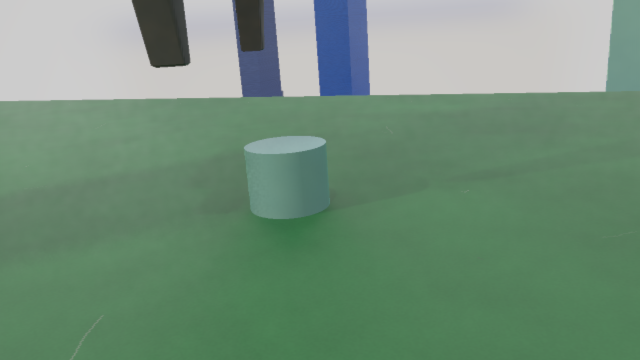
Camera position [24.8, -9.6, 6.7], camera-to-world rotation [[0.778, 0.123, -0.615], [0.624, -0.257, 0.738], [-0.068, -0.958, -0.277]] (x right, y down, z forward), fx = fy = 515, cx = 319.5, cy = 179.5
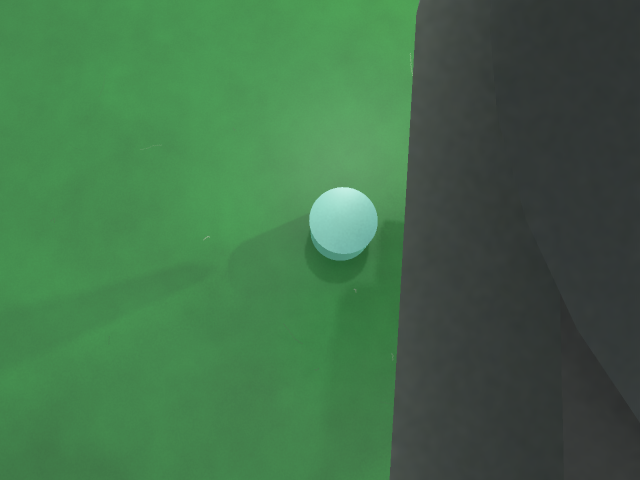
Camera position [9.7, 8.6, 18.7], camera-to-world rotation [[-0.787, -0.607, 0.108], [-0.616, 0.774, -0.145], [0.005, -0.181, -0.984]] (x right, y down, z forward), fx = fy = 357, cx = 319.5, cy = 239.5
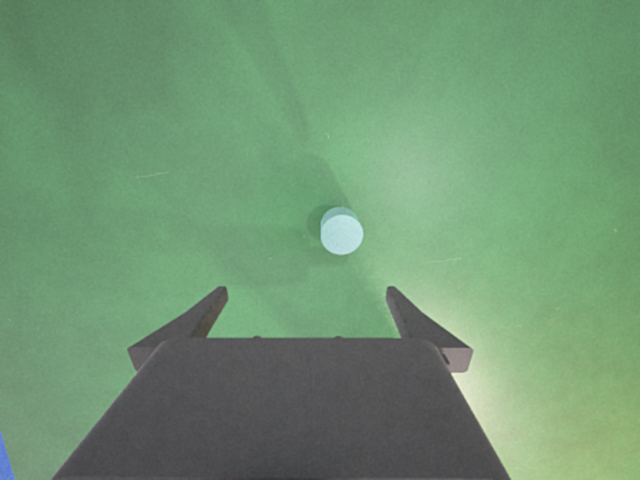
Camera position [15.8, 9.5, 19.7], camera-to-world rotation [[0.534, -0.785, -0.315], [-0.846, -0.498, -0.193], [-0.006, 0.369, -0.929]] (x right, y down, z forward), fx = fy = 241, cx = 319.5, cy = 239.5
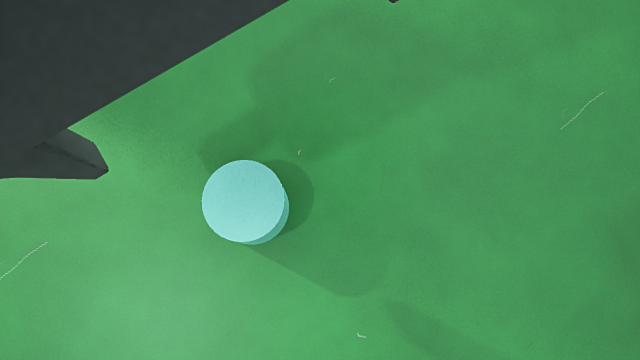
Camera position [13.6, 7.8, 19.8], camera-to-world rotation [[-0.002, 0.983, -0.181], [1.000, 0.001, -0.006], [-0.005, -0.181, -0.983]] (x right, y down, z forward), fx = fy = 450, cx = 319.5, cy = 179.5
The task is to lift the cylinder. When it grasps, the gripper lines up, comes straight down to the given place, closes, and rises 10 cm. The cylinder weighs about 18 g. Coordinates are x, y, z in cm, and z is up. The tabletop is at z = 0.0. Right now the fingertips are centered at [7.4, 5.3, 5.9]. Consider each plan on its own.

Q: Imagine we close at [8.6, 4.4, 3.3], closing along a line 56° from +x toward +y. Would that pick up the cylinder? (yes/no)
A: no

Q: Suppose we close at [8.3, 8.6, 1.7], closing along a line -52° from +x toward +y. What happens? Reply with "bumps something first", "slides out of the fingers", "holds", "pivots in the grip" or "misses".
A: bumps something first

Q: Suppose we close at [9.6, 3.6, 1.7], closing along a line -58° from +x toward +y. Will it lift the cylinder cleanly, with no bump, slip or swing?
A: No.

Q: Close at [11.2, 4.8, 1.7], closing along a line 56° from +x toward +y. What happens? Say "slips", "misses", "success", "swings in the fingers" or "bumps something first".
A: success

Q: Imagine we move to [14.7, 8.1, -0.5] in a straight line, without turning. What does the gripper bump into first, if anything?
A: The table

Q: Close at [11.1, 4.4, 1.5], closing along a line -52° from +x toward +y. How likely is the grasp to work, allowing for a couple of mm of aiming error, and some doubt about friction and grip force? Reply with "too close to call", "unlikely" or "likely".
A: likely

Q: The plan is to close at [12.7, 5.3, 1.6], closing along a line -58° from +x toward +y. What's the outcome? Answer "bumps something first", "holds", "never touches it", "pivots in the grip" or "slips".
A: slips

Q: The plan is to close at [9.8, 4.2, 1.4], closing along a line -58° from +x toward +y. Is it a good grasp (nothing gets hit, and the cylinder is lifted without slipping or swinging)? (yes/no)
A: no

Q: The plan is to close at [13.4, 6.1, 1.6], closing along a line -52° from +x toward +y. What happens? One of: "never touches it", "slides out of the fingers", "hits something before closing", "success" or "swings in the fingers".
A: never touches it

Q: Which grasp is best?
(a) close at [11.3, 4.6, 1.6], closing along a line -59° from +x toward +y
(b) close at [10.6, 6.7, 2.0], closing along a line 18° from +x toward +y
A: (a)
